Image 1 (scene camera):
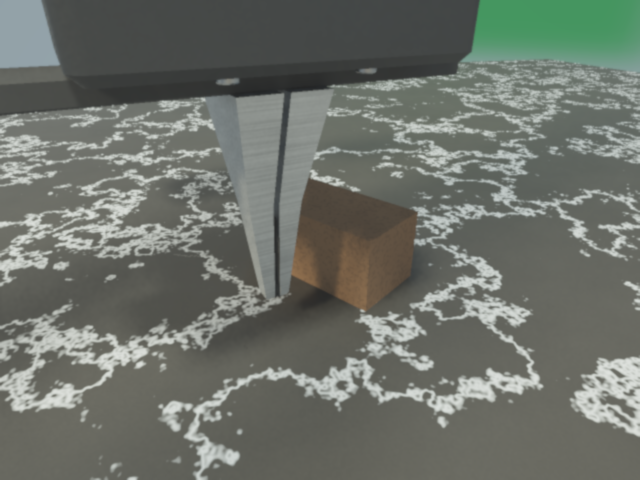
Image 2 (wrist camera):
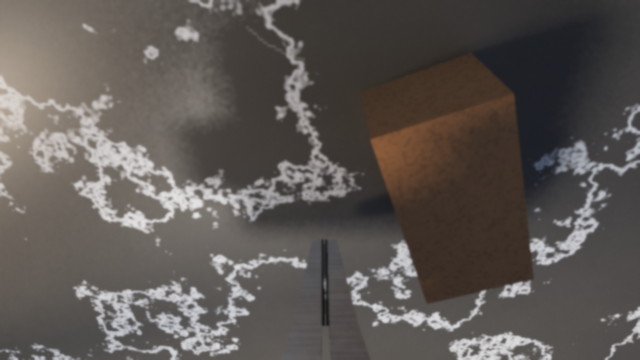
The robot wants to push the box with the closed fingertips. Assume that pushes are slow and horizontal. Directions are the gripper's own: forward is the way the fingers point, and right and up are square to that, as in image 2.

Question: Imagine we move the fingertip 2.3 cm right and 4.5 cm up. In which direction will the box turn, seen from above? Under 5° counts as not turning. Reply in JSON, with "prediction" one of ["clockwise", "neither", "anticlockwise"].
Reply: {"prediction": "clockwise"}

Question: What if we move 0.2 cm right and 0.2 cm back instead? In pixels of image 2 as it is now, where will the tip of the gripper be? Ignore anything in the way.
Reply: (331, 249)

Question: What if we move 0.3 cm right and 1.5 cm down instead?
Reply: (333, 275)

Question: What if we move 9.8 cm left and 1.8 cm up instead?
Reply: (2, 204)
